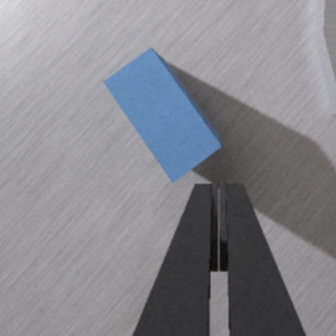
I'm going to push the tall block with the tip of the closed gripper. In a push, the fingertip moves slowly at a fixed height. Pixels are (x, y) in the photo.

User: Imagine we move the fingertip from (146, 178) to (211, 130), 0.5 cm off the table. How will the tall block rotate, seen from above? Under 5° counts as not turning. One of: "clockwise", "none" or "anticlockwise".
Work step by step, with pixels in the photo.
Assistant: In the photo, it goes mostly right.
The center of mass is at (169, 113). Projected to the push's height, it's at (174, 112).
The push's line passes below the center of mass.
Pushing right, below the center of mass, turns it counterclockwise.
Answer: anticlockwise
